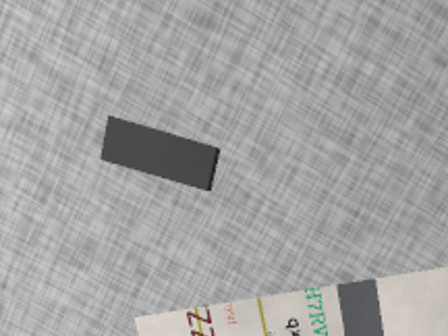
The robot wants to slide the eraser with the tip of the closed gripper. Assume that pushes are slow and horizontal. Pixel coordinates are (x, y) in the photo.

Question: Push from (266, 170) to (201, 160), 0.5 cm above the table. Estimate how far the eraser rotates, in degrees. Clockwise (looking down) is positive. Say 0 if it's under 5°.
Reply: 0
